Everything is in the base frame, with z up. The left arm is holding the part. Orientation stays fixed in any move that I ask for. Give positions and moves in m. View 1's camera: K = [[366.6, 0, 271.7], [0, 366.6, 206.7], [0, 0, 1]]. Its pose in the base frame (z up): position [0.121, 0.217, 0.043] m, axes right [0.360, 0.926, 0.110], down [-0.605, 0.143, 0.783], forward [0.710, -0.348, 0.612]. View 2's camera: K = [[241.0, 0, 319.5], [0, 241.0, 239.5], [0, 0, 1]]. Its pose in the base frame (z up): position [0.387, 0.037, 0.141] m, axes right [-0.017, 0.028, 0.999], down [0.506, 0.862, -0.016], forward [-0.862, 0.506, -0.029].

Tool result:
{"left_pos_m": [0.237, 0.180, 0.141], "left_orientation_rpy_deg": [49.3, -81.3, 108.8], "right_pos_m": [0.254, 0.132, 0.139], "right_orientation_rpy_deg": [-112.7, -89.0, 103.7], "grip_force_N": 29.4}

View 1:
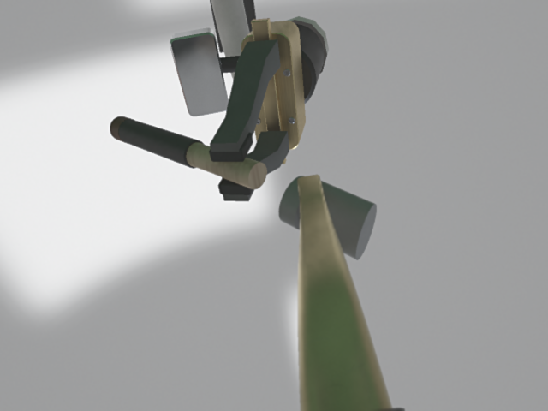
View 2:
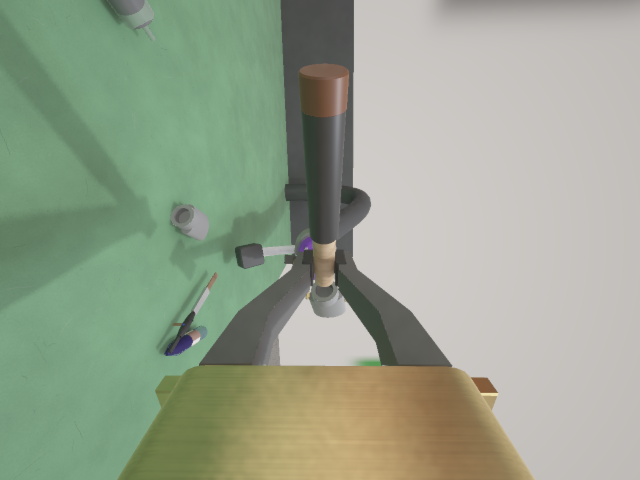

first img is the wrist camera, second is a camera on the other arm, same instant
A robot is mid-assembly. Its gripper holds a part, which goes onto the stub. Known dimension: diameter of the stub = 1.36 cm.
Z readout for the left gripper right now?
0.141 m

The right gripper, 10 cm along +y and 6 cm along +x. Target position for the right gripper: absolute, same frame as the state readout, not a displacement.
[0.314, 0.232, 0.139]

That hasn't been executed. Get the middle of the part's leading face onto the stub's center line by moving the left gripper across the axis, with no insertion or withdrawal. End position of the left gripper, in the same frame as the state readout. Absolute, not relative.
[0.243, 0.182, 0.141]
